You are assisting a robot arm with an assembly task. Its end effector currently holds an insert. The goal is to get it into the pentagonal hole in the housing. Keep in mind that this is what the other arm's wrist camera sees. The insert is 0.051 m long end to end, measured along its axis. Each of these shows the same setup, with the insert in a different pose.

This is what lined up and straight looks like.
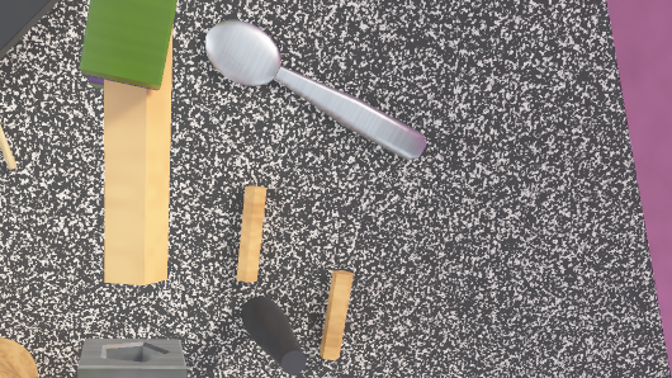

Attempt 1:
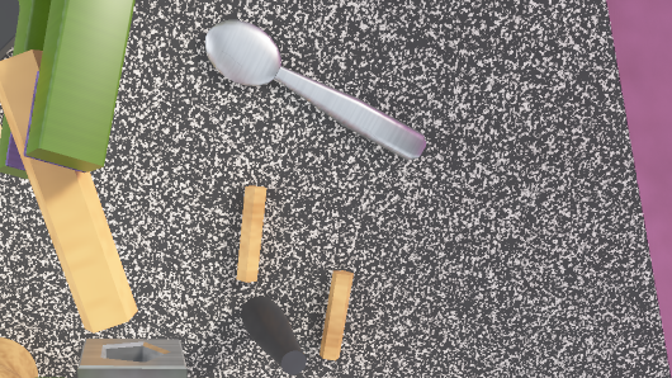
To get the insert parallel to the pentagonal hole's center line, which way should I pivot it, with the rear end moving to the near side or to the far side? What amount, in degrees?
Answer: 1° to the near side
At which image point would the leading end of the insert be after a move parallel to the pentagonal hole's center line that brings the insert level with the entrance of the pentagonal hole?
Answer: [111, 331]

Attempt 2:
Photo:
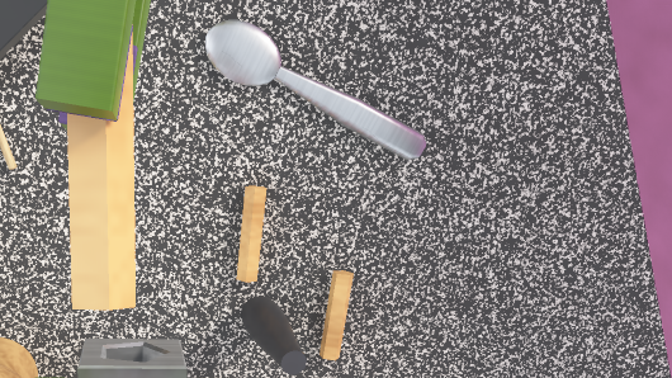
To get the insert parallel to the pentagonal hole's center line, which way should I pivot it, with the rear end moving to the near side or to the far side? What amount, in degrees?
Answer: 8° to the near side
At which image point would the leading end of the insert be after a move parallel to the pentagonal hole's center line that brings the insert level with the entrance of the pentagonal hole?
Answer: [102, 351]

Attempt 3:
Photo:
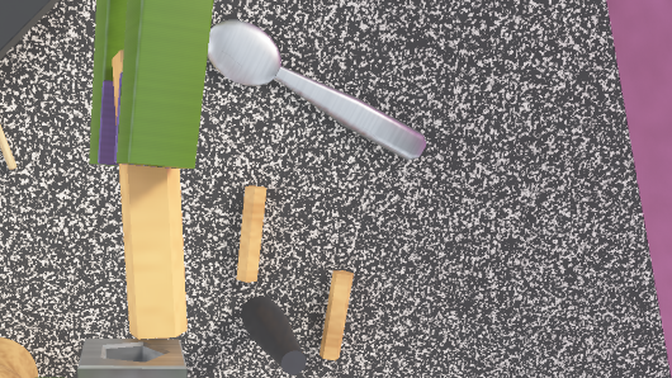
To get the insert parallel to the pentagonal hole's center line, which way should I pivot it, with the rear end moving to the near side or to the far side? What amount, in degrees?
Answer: 4° to the near side
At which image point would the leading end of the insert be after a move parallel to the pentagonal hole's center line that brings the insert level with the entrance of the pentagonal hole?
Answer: [157, 337]

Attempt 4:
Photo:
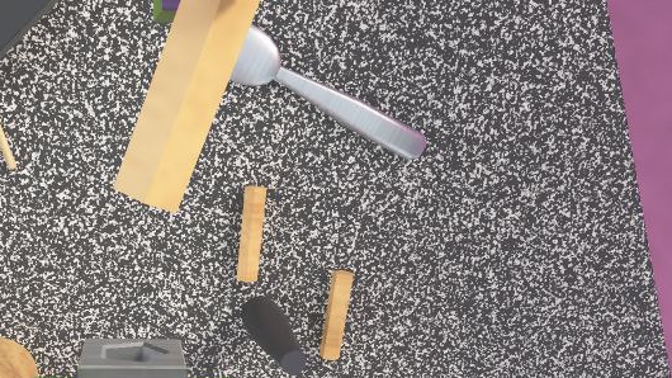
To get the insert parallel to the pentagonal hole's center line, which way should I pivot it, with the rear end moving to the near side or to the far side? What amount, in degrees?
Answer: 2° to the far side
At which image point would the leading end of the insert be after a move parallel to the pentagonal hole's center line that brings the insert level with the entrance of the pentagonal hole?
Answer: [143, 351]
